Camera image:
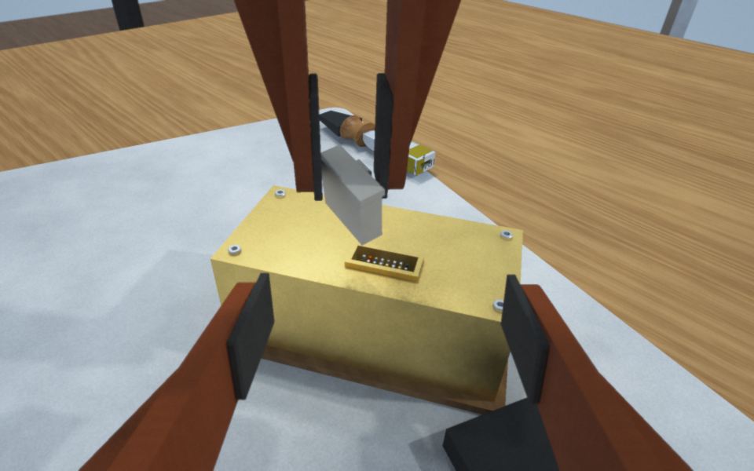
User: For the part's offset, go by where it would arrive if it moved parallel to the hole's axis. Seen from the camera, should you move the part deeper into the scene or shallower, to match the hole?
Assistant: Deeper

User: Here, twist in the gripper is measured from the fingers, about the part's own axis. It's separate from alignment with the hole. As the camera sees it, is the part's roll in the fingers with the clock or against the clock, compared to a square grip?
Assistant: against the clock

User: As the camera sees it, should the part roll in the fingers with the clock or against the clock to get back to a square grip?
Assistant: with the clock

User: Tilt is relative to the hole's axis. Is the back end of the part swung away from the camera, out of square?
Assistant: No

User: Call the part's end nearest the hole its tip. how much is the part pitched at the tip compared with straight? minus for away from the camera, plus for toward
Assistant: -12.2°

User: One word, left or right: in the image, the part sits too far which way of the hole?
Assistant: left

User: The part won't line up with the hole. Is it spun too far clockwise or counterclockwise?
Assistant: It's spun 40.4° too far clockwise.

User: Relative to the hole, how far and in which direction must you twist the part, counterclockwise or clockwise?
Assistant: Twist it 40.4° counterclockwise.

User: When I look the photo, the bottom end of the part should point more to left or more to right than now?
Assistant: left

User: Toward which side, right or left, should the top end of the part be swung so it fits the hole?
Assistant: right

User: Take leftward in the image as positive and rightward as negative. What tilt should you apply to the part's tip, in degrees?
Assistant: 2.5°
